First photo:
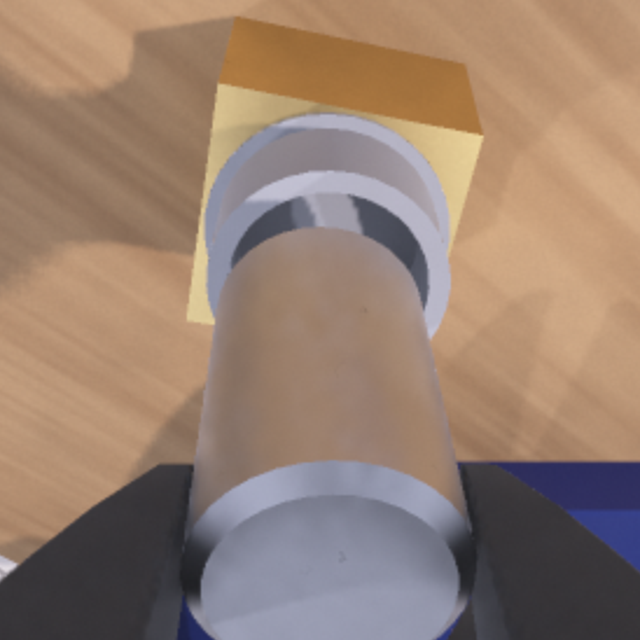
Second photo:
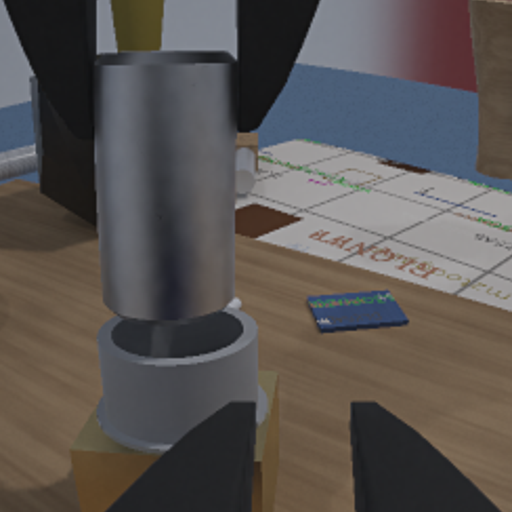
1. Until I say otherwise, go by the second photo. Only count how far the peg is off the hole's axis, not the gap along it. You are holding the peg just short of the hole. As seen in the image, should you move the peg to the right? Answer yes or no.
Yes
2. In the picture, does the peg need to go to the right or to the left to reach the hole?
It needs to go to the right.
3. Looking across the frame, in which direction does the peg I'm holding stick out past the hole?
To the left.
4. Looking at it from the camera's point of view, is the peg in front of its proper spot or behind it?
front
